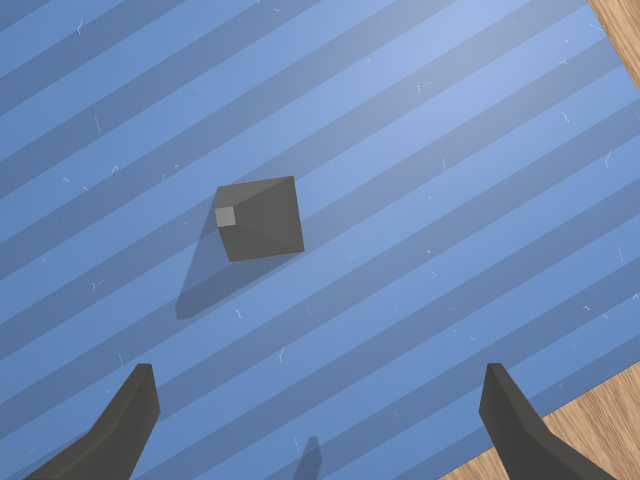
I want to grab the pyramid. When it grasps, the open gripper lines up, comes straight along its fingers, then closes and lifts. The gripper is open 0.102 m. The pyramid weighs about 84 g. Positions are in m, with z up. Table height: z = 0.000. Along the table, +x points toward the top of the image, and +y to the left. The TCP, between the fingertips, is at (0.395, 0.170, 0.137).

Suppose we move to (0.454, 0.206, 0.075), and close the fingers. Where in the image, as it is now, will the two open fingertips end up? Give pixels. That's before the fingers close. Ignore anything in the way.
(128, 206) and (353, 206)

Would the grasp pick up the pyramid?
Yes.
